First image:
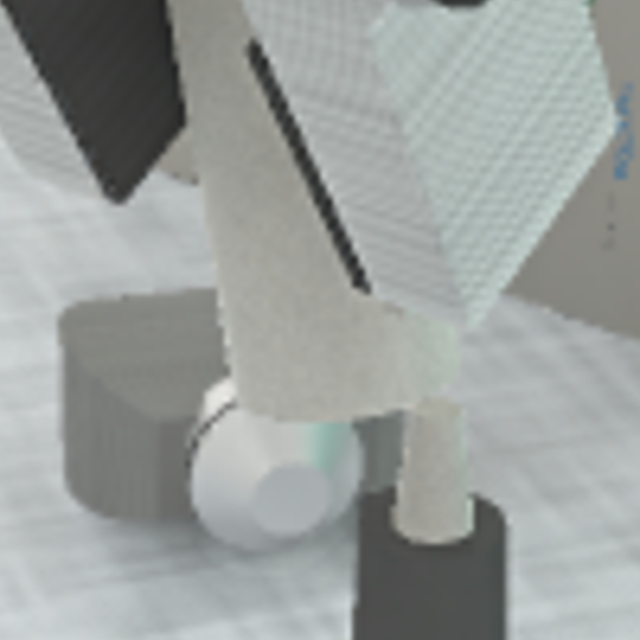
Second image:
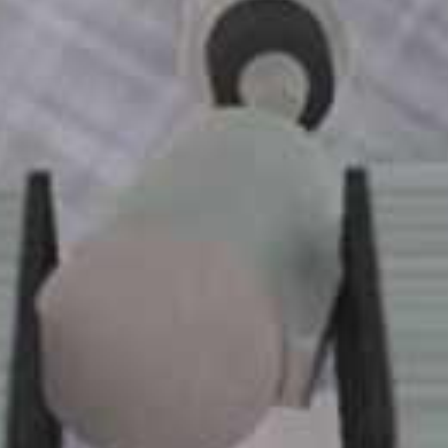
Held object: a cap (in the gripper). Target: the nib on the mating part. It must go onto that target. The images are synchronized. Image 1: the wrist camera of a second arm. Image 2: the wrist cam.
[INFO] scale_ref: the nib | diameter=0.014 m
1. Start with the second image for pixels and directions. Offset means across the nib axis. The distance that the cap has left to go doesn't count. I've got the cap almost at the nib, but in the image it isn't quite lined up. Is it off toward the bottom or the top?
bottom

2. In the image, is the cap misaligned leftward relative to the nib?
Yes

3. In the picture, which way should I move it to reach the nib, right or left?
right

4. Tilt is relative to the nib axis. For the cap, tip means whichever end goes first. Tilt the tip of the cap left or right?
Left

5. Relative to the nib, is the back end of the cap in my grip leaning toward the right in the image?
No
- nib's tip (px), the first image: (437,408)
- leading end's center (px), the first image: (347,381)
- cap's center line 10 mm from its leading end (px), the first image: (330,265)
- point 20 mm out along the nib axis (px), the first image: (444,187)
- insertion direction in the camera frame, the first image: [-0.03, 0.88, 0.48]
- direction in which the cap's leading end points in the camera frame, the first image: [0.13, 0.91, 0.38]
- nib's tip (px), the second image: (278,109)
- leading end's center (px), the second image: (245,201)
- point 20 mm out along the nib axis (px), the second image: (289,160)
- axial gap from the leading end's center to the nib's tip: 4.6 mm
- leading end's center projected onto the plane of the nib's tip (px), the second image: (243,189)
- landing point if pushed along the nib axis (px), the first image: (346,430)
